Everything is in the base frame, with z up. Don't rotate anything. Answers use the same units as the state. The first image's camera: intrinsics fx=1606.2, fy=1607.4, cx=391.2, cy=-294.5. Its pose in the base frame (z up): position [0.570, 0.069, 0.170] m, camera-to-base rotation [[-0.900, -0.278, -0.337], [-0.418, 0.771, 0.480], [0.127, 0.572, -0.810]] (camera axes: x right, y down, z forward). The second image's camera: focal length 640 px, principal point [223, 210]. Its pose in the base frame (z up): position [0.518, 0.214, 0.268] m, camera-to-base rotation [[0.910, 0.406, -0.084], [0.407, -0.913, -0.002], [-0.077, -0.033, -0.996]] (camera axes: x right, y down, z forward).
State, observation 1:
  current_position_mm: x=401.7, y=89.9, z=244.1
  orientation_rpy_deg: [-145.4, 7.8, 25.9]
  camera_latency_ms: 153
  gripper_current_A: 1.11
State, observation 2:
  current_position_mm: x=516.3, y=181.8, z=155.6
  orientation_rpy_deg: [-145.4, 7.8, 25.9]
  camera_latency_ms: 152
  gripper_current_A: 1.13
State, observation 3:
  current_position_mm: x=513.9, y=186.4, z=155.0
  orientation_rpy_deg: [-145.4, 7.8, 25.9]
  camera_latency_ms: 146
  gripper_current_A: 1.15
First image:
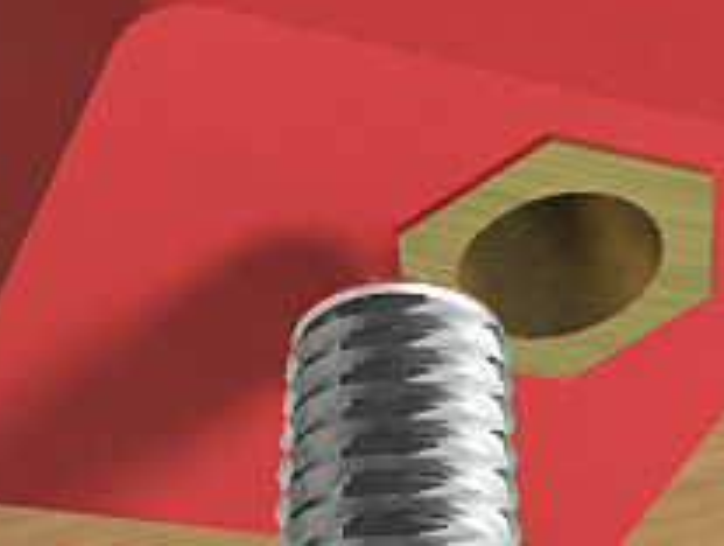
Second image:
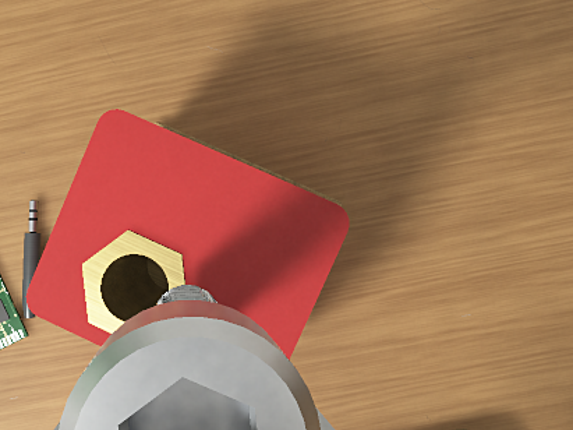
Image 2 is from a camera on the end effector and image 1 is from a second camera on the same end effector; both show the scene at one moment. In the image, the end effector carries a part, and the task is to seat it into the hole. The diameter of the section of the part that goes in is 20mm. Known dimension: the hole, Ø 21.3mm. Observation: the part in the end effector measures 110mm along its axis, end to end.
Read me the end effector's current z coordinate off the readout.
155.0

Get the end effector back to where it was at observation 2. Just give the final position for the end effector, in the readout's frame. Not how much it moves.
x=516.3, y=181.8, z=155.6
